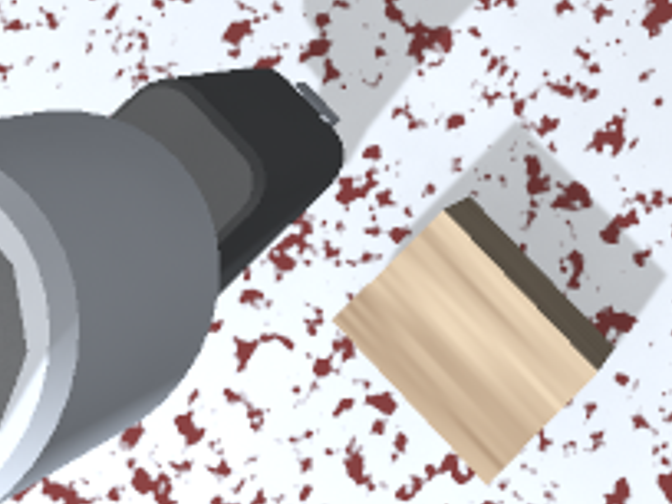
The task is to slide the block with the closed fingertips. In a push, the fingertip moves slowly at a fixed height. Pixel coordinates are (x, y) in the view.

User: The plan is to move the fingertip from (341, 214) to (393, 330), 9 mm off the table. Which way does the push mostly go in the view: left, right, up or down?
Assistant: down

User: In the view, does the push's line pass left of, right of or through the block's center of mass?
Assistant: Left of it

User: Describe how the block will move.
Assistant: It slides, and turns counterclockwise by about 10° (seen from above).
